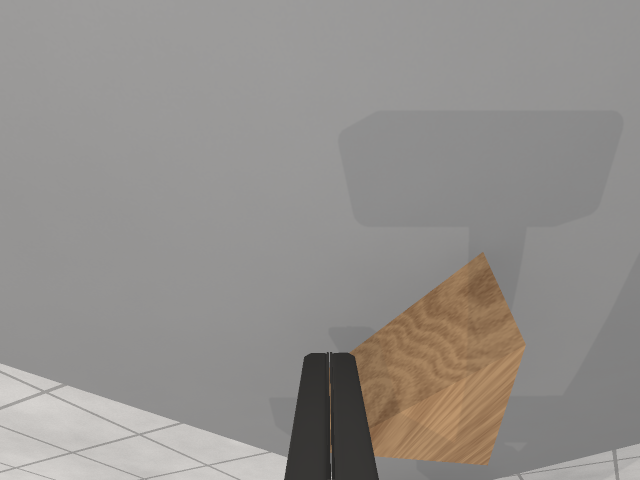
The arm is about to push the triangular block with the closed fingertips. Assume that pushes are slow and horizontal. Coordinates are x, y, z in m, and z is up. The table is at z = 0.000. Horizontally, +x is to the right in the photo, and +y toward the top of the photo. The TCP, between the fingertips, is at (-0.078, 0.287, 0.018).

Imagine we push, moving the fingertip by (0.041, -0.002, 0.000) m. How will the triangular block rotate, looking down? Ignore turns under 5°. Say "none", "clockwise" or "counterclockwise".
clockwise
